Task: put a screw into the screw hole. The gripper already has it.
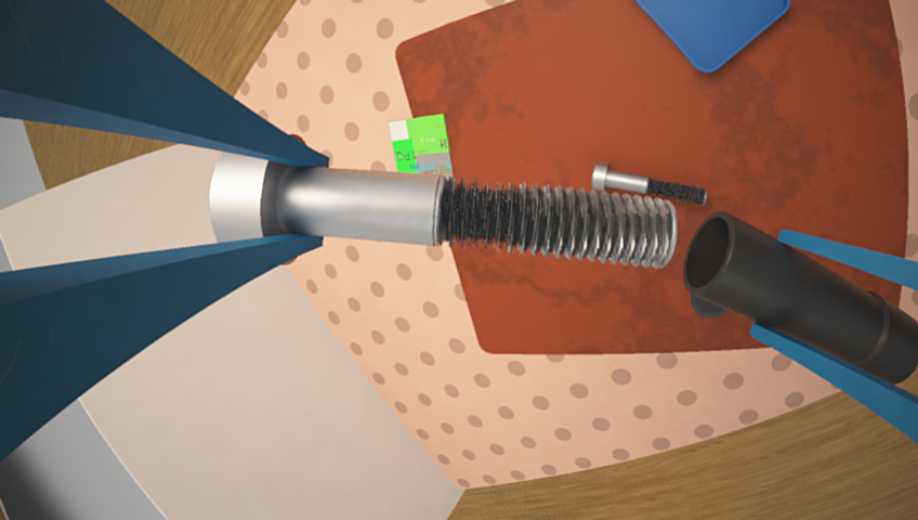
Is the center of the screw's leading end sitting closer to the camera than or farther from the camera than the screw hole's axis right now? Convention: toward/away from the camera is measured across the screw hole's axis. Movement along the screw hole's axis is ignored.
farther
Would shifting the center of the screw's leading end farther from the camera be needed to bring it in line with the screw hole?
no
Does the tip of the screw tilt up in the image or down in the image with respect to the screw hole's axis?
up
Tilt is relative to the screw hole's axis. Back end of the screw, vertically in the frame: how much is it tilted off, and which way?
15°, down
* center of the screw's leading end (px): (664, 234)
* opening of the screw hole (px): (706, 252)
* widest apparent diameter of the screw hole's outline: 75 px
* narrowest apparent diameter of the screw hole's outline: 35 px
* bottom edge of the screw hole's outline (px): (691, 286)
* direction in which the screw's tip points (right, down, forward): [0.99, 0.09, -0.05]
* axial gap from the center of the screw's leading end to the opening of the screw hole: 13 mm
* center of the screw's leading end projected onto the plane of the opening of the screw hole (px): (701, 250)
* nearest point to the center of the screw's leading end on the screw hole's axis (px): (669, 235)
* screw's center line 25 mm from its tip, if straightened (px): (586, 201)
